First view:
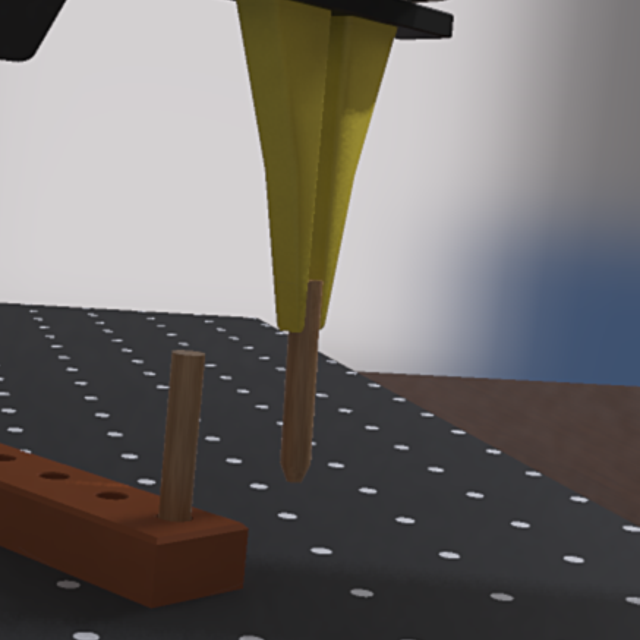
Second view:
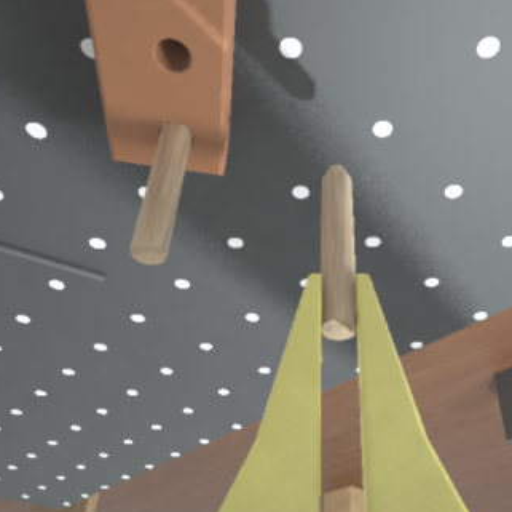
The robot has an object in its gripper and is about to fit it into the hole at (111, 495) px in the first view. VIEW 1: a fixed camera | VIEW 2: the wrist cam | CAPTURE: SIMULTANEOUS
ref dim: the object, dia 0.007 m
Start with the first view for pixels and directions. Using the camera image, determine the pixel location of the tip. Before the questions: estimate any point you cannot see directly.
[294, 481]
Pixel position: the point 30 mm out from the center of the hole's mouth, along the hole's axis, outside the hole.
[121, 362]
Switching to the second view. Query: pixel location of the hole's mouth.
[172, 56]
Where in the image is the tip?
[336, 170]
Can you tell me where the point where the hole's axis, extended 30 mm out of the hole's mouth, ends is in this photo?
[144, 155]
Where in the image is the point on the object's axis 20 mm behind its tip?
[337, 230]
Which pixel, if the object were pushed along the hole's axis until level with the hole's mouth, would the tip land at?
[336, 159]
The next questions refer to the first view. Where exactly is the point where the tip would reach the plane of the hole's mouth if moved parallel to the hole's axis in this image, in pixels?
[292, 497]
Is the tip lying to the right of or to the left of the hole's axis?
Right
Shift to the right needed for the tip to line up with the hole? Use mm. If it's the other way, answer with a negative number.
-41
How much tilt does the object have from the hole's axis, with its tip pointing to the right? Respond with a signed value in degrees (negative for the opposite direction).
2
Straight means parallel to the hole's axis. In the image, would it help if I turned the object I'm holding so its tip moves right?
No
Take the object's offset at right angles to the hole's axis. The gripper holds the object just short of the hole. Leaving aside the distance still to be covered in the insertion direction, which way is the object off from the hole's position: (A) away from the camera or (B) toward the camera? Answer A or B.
A
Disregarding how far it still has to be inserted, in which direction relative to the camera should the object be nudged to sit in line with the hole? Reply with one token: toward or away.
toward
